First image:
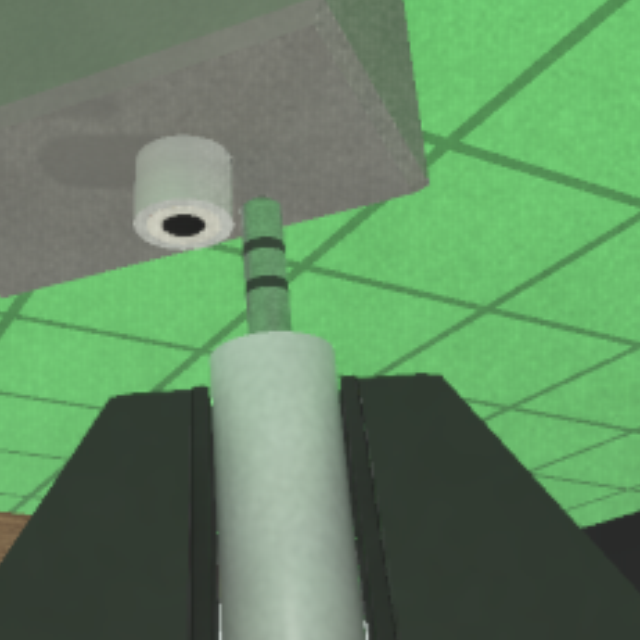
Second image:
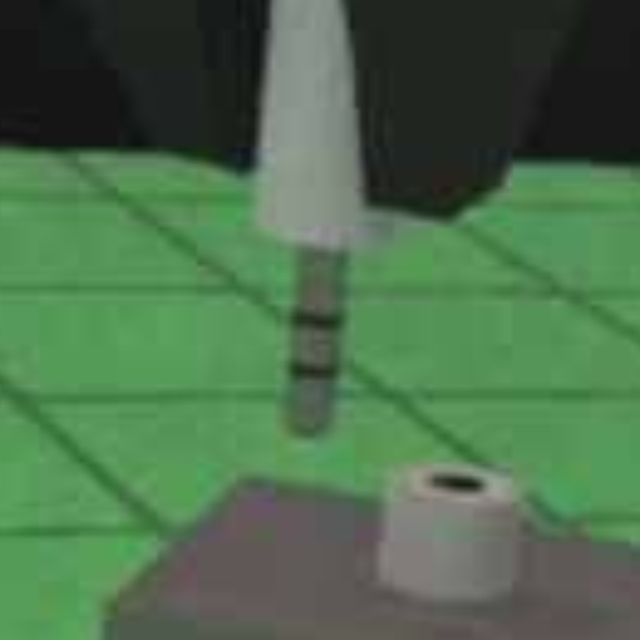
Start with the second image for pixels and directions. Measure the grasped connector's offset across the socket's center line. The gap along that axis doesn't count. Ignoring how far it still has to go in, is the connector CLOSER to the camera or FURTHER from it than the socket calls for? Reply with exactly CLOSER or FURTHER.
CLOSER
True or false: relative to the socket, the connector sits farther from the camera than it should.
False
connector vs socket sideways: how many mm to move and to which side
10.5 mm, right
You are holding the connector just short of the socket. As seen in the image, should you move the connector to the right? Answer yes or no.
Yes
